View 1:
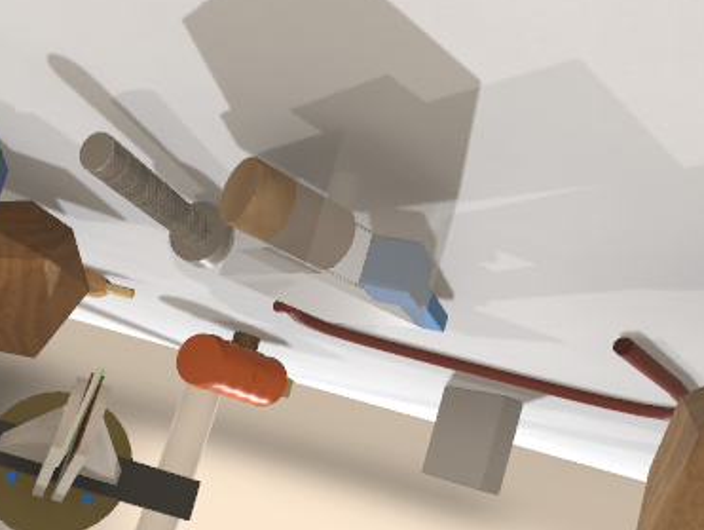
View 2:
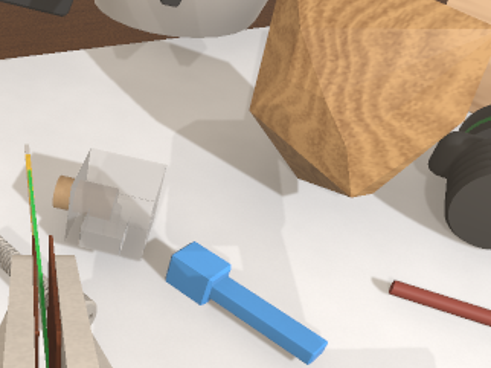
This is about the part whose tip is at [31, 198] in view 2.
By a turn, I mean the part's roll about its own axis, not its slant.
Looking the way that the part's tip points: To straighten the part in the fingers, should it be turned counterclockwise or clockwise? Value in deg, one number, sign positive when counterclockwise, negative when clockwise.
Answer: -4.3

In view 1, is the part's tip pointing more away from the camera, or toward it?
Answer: toward
